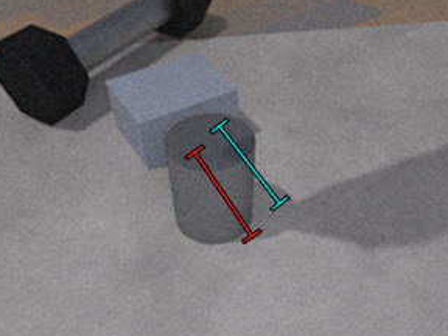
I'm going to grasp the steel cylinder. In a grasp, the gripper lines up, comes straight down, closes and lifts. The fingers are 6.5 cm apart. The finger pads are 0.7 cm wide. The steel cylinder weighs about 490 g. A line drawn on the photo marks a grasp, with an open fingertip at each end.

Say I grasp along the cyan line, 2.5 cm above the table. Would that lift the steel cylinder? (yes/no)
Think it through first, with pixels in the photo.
Open fingertips: (219, 126) and (279, 203)
Way in: clear.
The fingers overlap it by 2.4 cm from their tips.
They meet a corner or a slope.
That's too steep for friction to hold.
Answer: no
